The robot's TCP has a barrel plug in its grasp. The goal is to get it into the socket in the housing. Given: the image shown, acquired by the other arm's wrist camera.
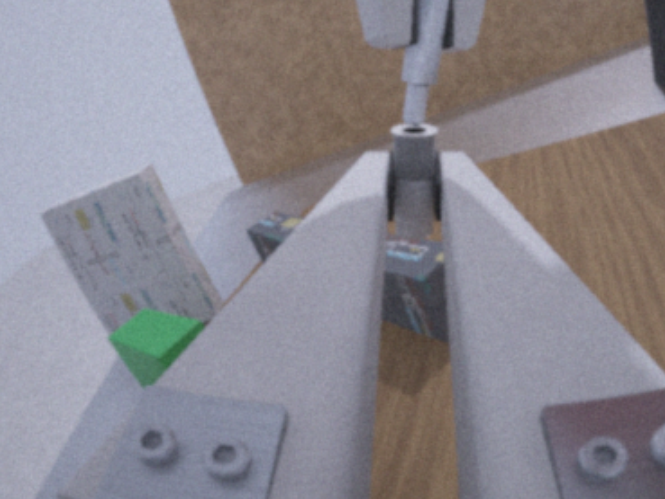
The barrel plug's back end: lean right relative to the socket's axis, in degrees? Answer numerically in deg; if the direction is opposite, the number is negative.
8
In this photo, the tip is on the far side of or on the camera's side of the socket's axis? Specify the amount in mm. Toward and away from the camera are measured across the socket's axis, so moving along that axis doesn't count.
0 mm
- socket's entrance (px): (414, 130)
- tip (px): (413, 123)
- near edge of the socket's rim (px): (414, 133)
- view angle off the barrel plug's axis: 76°
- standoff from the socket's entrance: 2 mm
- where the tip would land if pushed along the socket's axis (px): (413, 130)
